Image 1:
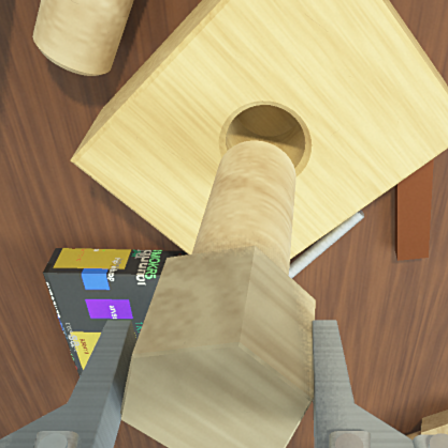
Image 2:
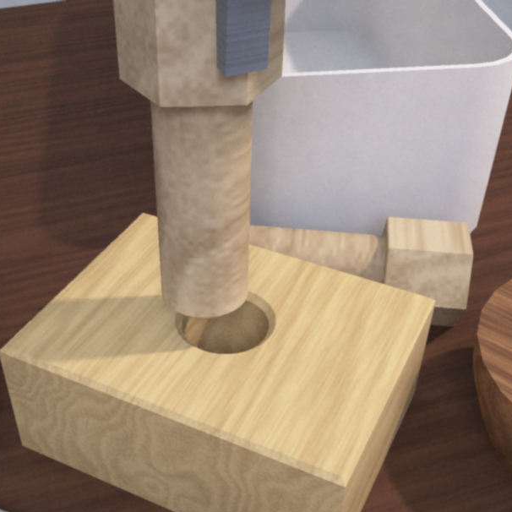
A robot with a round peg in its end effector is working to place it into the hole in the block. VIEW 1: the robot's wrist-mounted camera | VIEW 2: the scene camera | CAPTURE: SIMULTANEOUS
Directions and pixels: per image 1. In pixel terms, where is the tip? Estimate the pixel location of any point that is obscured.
(257, 174)
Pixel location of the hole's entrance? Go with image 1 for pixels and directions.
(265, 146)
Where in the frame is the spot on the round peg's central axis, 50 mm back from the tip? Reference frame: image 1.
(239, 271)
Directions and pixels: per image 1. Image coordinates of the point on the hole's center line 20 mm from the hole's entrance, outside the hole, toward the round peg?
(263, 177)
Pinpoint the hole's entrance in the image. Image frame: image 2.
(225, 319)
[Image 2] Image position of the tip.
(204, 296)
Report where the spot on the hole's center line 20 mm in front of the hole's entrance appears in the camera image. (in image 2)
(225, 264)
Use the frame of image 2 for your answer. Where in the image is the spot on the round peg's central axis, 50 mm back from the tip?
(202, 134)
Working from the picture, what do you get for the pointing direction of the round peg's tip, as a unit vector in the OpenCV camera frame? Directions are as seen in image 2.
[0.00, 0.78, 0.62]
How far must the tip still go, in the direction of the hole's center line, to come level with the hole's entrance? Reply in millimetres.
8.4 mm
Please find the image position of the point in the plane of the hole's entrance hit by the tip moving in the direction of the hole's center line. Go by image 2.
(205, 318)
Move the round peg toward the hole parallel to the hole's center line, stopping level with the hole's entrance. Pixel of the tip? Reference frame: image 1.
(258, 162)
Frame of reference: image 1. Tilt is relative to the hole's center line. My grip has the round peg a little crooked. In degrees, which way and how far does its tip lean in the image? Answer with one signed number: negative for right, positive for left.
-3°
